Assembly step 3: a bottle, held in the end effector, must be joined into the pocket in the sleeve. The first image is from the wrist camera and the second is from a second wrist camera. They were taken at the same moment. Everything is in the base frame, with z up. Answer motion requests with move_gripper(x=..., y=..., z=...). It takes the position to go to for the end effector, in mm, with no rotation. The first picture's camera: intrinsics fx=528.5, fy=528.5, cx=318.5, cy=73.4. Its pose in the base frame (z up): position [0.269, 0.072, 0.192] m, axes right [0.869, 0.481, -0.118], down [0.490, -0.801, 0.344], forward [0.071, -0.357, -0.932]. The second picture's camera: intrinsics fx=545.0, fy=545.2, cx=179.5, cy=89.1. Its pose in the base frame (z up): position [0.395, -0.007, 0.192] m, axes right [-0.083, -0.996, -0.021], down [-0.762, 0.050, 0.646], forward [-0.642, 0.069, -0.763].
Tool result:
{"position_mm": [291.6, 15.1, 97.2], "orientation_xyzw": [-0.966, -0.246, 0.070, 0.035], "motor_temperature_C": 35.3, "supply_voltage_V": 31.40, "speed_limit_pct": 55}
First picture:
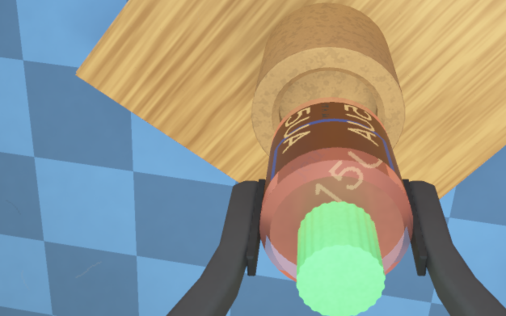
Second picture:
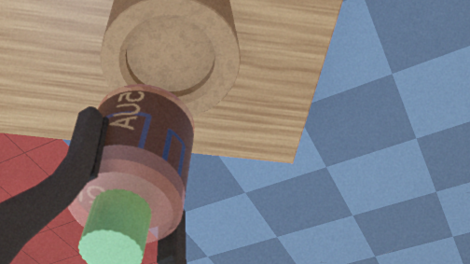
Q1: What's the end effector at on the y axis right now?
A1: 15.1 mm

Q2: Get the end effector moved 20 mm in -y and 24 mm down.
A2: move_gripper(x=291.6, y=-4.9, z=73.2)
